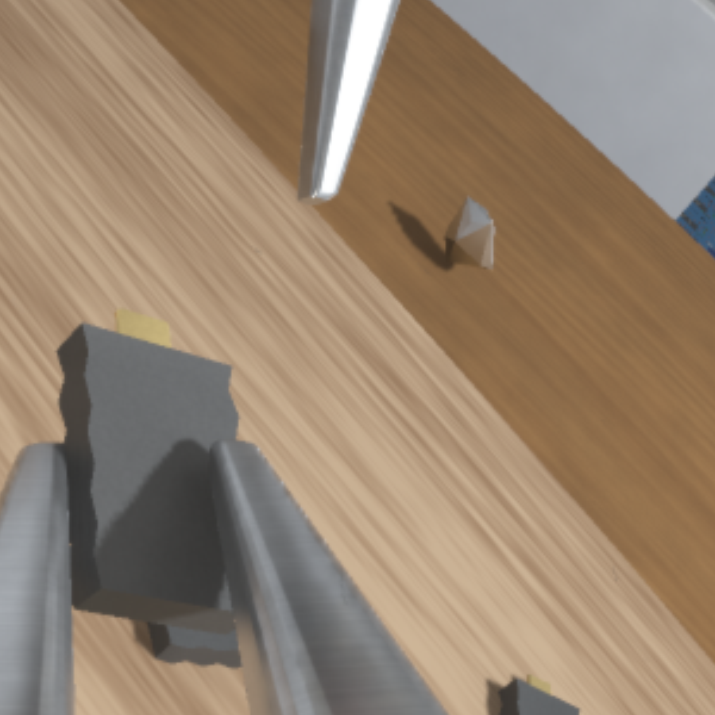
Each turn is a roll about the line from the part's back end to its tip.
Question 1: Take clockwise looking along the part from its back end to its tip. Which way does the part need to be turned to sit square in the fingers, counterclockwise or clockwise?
Counterclockwise
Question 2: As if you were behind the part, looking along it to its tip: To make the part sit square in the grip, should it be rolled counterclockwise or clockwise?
Counterclockwise
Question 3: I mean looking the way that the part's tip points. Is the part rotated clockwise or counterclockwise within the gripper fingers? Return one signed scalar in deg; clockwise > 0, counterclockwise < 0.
28
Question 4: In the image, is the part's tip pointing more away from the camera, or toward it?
Away
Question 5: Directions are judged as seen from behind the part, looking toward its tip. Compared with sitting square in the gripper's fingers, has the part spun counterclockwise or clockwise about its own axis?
Clockwise
